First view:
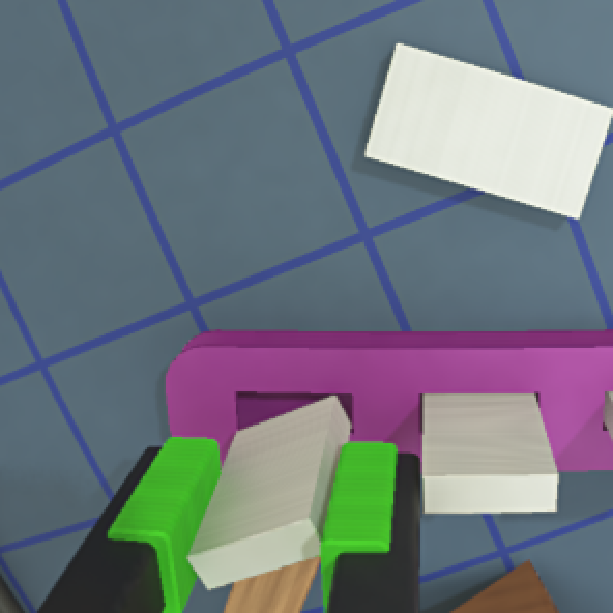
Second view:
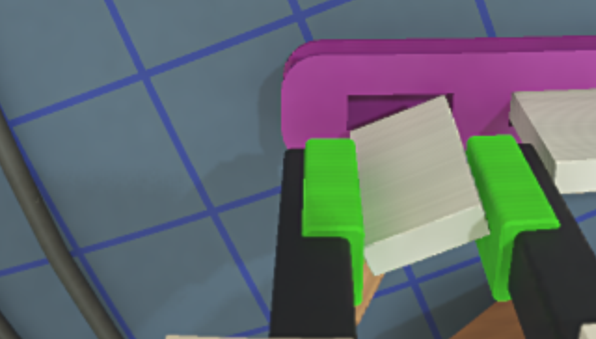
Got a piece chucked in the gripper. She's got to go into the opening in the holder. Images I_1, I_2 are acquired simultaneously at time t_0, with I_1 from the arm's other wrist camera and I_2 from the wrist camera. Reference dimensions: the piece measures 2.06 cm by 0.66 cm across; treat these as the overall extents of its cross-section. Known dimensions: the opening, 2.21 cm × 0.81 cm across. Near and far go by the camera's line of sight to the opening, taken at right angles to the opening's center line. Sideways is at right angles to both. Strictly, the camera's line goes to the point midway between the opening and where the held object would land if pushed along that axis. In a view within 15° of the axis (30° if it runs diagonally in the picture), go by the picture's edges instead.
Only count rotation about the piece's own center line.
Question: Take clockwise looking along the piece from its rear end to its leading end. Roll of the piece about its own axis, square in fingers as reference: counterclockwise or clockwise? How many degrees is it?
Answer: 23 degrees counterclockwise
